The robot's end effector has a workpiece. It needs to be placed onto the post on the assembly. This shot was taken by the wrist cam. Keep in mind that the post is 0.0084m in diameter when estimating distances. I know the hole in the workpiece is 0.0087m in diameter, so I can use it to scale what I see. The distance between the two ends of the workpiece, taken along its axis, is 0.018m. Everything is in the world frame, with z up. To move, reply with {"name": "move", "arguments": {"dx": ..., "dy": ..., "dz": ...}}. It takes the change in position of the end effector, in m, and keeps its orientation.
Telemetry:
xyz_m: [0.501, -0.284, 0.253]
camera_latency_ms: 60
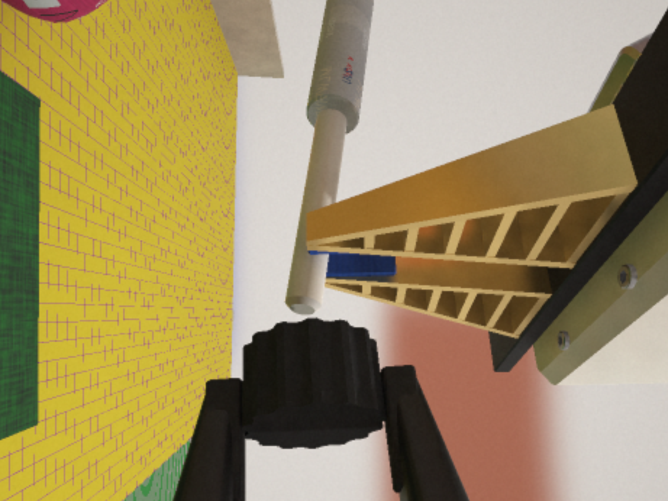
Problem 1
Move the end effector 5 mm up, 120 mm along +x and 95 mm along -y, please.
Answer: {"name": "move", "arguments": {"dx": 0.120, "dy": -0.095, "dz": 0.005}}
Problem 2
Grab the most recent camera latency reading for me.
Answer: 60 ms
